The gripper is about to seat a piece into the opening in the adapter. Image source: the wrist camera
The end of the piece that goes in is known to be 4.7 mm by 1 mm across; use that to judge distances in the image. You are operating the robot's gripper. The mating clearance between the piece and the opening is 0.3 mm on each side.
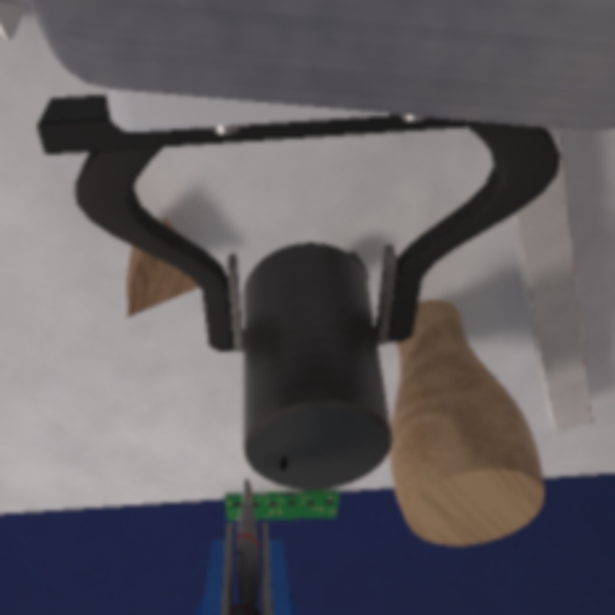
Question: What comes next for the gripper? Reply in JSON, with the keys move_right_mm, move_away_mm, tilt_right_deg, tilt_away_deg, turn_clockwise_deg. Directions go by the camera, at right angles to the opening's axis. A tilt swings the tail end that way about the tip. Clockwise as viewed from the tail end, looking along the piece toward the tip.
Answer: {"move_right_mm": 8.7, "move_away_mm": -0.7, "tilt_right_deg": 0, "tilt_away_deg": 1, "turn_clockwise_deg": 20}
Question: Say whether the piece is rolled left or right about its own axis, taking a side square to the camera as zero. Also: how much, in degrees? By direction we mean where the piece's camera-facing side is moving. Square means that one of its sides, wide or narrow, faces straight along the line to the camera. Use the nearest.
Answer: Hard to tell from this view: probably between 60.0 degrees left and 5.0 degrees left. A closer look or another angle would help.
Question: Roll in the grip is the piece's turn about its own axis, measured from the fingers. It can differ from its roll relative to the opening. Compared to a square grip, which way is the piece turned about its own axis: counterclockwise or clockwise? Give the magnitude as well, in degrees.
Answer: Unclear from this view: somewhere between 5.0 degrees counterclockwise and 60.0 degrees counterclockwise. A closer look or another angle would help.
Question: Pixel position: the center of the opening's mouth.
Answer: (283, 464)
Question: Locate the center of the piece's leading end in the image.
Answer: (247, 481)
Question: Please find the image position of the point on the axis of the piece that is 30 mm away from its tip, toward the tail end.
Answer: (248, 597)
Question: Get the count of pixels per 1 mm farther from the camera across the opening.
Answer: 2.4
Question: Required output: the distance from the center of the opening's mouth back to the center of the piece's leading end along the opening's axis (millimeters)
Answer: 4 mm
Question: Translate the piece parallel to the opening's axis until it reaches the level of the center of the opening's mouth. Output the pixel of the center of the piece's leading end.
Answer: (247, 466)
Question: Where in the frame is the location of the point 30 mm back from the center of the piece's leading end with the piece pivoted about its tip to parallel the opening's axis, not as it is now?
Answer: (249, 598)
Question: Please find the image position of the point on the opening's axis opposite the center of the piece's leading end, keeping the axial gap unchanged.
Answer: (284, 478)
